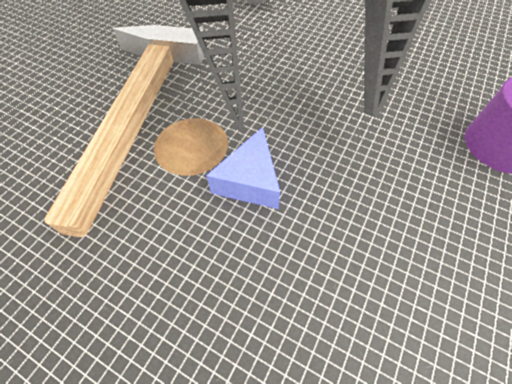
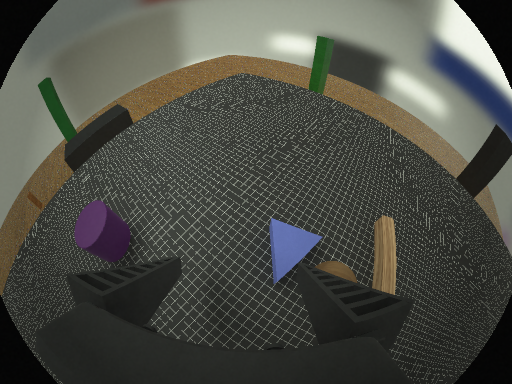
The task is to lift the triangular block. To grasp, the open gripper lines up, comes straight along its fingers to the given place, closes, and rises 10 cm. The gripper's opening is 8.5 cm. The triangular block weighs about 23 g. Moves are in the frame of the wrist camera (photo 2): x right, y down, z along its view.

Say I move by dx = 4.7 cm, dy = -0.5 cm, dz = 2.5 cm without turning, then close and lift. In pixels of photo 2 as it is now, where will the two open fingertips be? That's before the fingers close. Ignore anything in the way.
[245, 251] and [340, 249]

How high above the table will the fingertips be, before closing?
1.4 cm

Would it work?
Yes.

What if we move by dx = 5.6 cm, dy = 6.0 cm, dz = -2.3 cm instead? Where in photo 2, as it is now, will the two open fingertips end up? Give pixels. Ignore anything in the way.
[256, 348] and [359, 333]

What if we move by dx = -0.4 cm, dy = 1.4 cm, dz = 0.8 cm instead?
[183, 276] and [289, 282]
